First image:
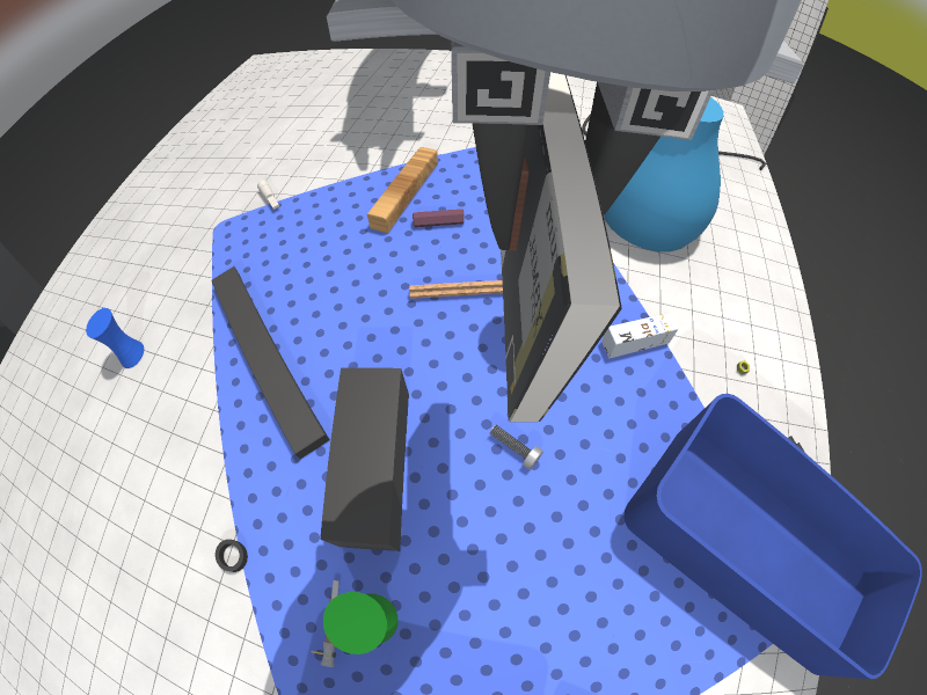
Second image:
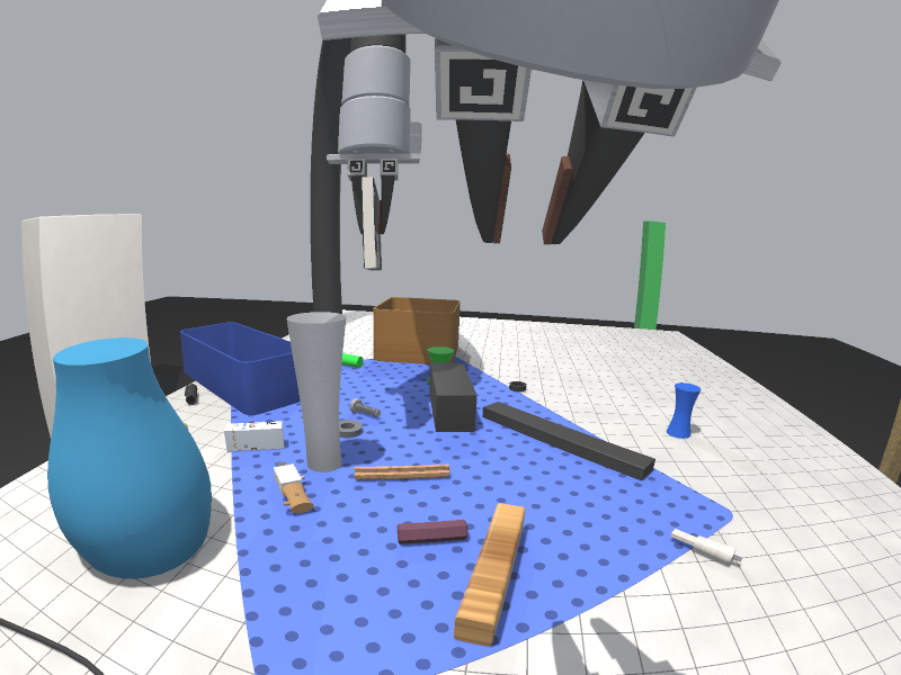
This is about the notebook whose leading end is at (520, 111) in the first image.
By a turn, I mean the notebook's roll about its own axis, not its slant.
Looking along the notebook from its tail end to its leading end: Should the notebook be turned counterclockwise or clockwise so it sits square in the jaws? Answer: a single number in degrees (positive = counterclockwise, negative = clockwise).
2.5
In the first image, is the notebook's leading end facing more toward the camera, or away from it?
away
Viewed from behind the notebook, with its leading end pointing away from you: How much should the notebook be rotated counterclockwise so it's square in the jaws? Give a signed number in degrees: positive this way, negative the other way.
2.5
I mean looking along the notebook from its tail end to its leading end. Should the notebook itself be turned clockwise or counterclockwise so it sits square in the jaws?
counterclockwise
